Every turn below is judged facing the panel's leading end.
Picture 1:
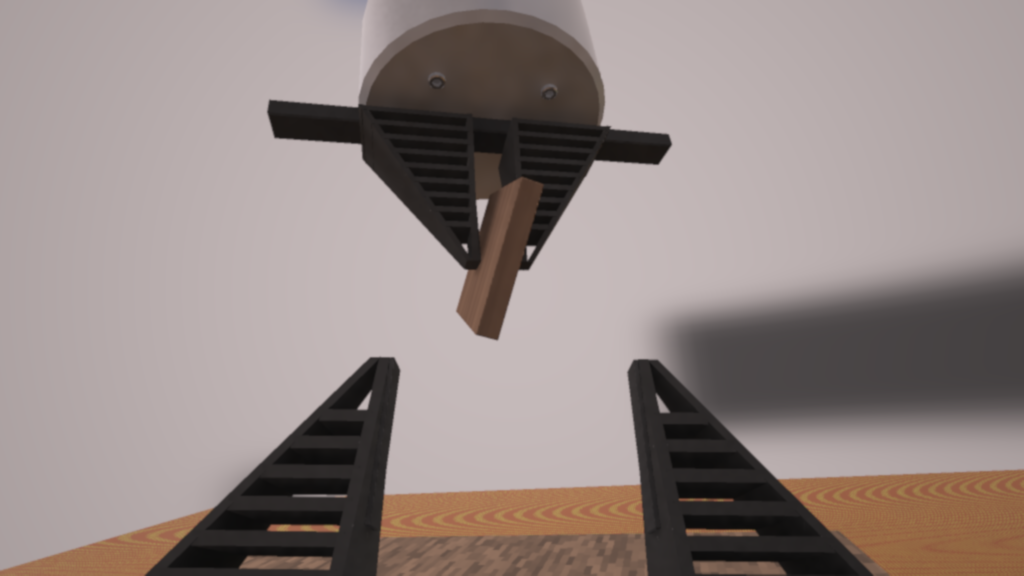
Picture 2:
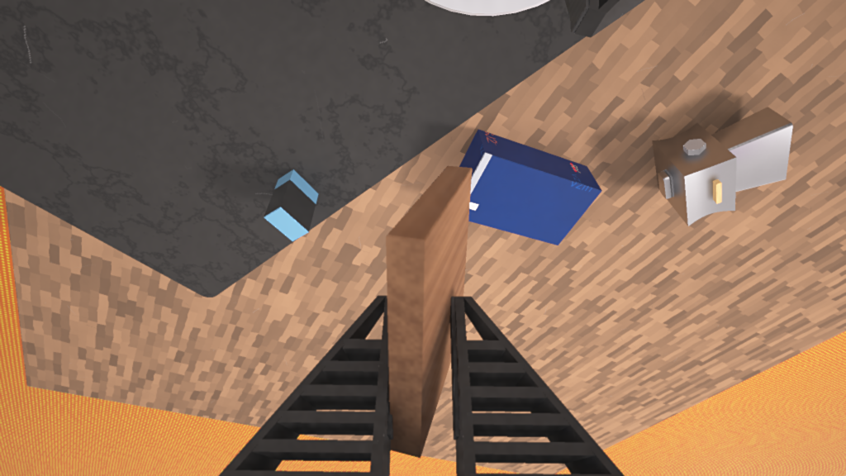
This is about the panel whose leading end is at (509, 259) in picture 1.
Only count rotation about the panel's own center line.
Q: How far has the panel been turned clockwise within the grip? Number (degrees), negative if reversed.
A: 15
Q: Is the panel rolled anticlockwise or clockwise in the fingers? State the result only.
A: Clockwise
